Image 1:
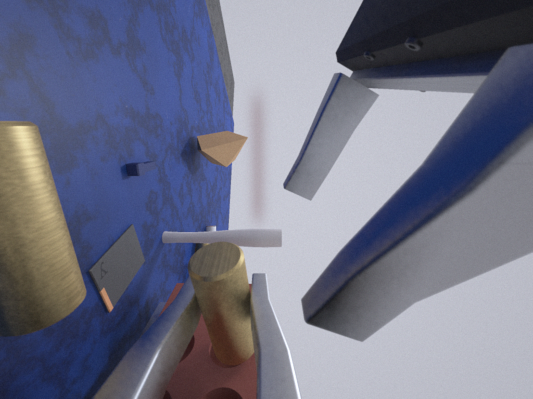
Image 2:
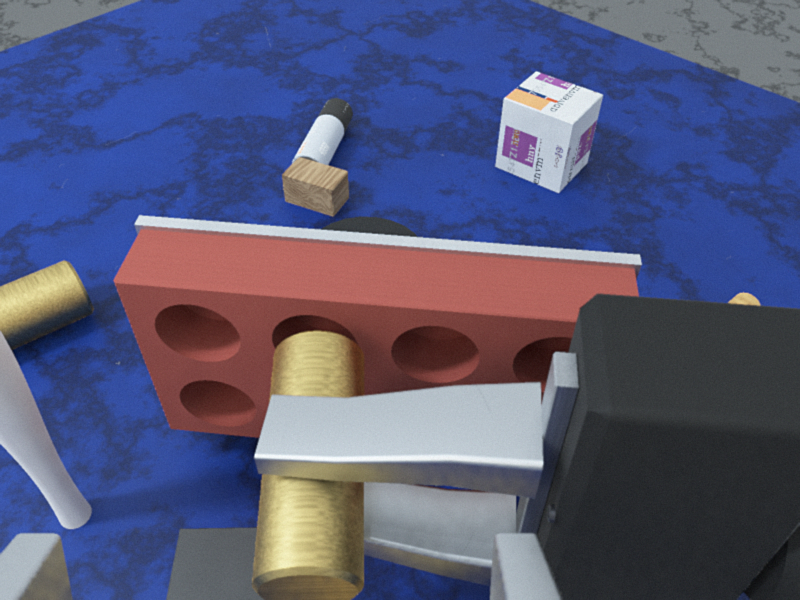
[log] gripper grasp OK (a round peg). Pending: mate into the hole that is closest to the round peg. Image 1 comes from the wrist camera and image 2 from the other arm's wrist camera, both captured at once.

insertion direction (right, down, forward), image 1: [0.00, 0.94, 0.35]
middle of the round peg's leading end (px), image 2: (319, 354)
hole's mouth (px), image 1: (230, 346)
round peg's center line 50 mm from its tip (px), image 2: (312, 488)
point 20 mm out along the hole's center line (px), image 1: (229, 326)
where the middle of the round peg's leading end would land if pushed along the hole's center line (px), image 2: (323, 336)
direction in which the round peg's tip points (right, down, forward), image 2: [-0.03, -0.77, 0.63]
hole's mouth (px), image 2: (315, 344)
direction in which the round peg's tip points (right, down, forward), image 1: [0.08, 0.88, 0.47]
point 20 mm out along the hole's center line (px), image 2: (304, 388)
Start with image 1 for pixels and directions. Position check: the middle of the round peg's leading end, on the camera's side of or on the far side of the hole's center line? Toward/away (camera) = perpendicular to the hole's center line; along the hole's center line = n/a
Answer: camera's side
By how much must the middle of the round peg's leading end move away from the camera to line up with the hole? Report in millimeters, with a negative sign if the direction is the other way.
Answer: 4
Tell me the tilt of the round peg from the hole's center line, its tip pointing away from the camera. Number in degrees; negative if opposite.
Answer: 7
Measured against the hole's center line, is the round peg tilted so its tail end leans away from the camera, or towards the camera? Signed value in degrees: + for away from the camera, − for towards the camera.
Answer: -7
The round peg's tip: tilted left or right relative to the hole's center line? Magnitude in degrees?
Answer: right, 6°
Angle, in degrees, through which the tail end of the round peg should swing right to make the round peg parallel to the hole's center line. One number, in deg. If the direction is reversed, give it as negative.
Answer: 6
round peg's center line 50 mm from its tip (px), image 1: (224, 295)
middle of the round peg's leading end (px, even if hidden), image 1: (236, 342)
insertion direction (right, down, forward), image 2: [0.11, -0.72, 0.69]
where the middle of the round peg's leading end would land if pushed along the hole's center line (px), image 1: (236, 350)
